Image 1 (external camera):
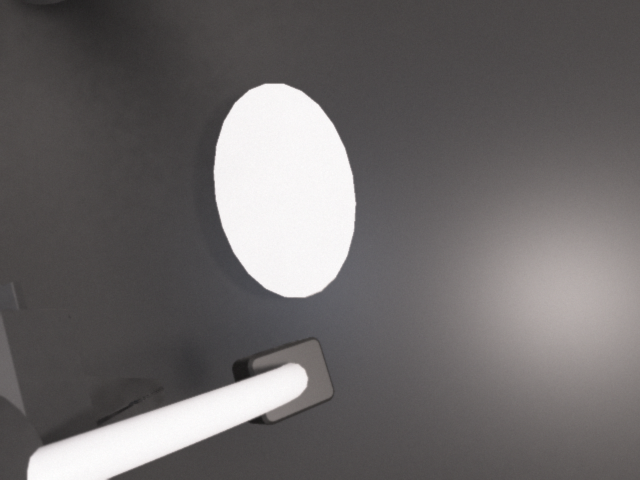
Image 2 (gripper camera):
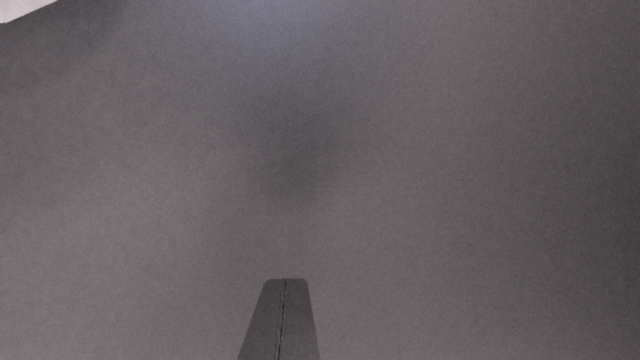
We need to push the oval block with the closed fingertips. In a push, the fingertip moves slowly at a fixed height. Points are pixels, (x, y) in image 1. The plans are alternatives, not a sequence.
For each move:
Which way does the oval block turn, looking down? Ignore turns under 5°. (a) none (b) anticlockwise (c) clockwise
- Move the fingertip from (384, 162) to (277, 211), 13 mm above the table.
c
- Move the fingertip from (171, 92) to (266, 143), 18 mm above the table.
c
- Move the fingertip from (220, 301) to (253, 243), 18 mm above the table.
a
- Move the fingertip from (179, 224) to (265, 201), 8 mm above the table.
a
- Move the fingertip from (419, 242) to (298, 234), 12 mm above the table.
c
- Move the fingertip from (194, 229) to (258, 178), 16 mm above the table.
c
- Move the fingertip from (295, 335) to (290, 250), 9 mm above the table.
a
